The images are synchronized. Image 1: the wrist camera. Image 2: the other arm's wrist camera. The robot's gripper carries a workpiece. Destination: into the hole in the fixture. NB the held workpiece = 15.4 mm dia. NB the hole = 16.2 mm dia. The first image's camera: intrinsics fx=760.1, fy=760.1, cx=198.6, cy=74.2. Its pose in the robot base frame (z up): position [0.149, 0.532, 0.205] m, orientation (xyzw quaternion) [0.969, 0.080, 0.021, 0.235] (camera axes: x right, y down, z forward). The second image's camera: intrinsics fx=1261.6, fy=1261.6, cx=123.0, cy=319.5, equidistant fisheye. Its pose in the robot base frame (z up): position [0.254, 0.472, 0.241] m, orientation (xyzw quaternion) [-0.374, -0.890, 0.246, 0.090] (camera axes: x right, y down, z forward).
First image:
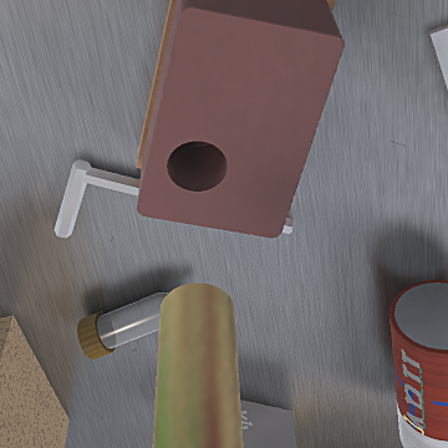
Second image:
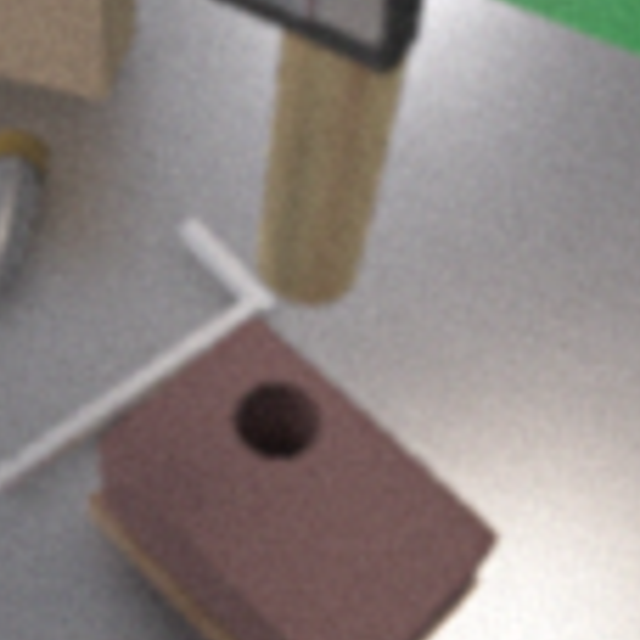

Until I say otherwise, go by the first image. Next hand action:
It's lined up and straight, so slide it straight in.
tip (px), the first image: [197, 311]
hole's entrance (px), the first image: [197, 166]
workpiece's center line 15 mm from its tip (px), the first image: [197, 369]
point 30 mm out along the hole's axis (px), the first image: [197, 239]
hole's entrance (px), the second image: [277, 420]
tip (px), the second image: [308, 262]
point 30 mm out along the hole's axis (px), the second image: [293, 339]
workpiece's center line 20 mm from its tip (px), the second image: [322, 179]
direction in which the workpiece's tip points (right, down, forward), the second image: [0.03, 0.50, 0.86]
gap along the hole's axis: 52.7 mm
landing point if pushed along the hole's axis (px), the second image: [278, 420]
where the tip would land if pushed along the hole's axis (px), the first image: [197, 166]
